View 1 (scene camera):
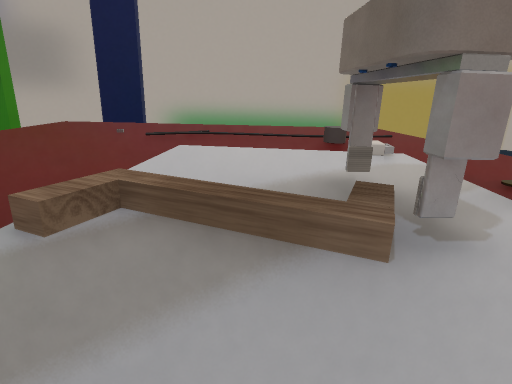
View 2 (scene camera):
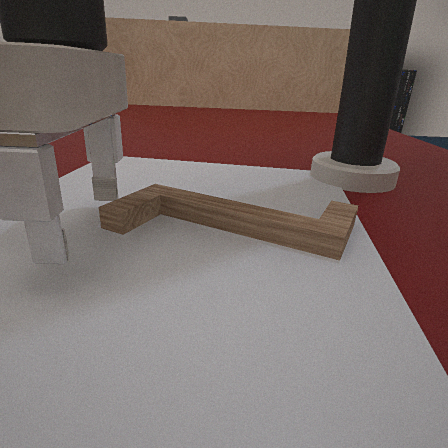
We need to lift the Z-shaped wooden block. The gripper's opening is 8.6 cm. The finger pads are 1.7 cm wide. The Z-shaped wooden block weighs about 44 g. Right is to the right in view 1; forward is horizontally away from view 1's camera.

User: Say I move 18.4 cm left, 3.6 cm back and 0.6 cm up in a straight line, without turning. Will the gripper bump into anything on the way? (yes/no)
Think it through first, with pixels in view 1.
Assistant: Path of the gripper's tip: (386, 188) to (34, 187)
Height above the table: 0.9 cm to 1.5 cm
After 1.2 cm, a finger hits the Z-shaped wooden block at (393, 202).
Answer: yes
